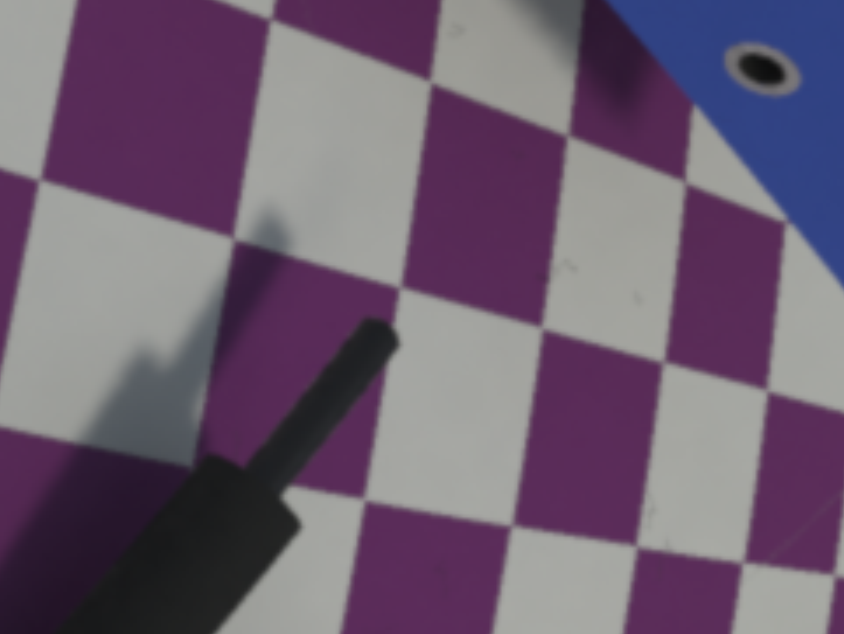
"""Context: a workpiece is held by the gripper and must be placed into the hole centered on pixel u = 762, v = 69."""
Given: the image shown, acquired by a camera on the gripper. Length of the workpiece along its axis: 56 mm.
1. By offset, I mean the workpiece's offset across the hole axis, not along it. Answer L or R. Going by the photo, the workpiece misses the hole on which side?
L

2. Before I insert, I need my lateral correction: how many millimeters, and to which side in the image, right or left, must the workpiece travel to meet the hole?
19.8 mm, right

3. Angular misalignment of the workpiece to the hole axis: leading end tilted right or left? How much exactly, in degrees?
right, 10°

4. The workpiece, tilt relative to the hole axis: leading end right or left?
right

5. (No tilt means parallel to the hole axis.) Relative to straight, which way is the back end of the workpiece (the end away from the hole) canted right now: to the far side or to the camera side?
Far side

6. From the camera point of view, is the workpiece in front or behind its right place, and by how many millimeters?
Behind, 17.6 mm

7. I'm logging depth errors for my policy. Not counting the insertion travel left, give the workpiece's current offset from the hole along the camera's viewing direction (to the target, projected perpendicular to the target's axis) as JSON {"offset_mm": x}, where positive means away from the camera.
{"offset_mm": 17.6}
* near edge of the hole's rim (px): (769, 56)
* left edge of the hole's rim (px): (738, 59)
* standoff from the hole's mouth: 27.0 mm
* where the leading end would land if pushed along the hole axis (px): (510, 79)
